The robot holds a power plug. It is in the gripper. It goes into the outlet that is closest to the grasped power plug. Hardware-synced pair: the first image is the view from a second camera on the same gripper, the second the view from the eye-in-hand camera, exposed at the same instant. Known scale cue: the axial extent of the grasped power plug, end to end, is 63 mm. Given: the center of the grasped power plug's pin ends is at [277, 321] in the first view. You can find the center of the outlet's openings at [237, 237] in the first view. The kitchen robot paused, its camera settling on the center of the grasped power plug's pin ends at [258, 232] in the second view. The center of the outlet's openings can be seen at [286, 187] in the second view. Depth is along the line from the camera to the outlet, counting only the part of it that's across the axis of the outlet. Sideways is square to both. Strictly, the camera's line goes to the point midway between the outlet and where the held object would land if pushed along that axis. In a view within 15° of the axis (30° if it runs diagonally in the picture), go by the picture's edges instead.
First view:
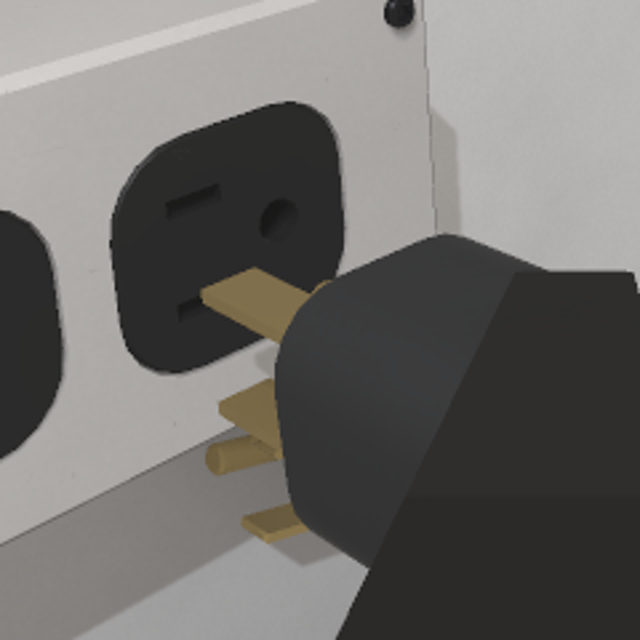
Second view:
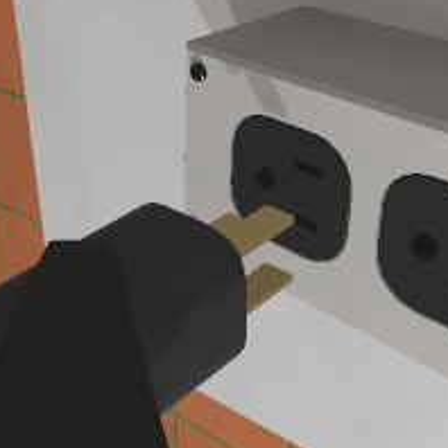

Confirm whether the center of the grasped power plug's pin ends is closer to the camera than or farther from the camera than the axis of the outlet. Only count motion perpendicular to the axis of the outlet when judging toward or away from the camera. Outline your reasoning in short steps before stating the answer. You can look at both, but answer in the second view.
The second view: tip at [258, 232], outlet at [286, 187]
The first view: tip at [277, 321], outlet at [237, 237]
Let g be the gap along the axis, d the offset away from the second view's camera, and s the offset downward in the second view
s ≈ 5.4 mm
In the second view it looks 8.7 mm out along the axis: 0.7 g + 0.71 d - 0.01 s = 8.7
In the first view it looks 5.9 mm across the axis (down is positive): -0.99 d - 0.12 s = 5.9
Solving: g = 19.2 mm, d = -6.6 mm
=> closer
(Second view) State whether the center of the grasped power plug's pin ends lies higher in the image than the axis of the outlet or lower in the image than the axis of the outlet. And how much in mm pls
lower, 5.4 mm
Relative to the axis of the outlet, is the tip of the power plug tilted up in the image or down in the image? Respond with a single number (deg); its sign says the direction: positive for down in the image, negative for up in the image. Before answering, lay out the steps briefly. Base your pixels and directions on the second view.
Tip at [258, 232]
30 mm back along its center line: [150, 304]
If it were straight, that would be at [144, 294]
The difference has a component of 11.7 px down in the image
At about 5.99 px/mm, that's 11.7 / 5.99 = 2.0 mm
Its tail end leans asin(2.0 / 30) = 4° that way, so its tip points up in the image
=> -4
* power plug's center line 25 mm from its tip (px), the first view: [426, 399]
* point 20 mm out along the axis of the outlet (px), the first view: [346, 290]
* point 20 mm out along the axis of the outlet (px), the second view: [222, 220]
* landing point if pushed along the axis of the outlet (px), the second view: [319, 200]
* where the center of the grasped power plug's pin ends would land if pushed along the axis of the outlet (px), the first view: [173, 266]
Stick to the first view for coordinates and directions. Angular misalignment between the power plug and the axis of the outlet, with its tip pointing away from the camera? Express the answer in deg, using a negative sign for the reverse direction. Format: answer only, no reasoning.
+4
